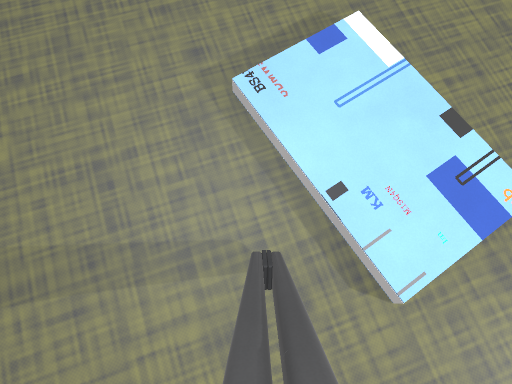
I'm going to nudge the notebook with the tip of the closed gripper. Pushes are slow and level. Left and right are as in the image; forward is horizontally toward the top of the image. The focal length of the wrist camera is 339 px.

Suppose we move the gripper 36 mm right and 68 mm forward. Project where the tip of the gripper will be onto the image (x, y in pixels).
[333, 130]

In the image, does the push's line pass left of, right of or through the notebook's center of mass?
Left of it

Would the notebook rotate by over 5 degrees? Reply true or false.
true
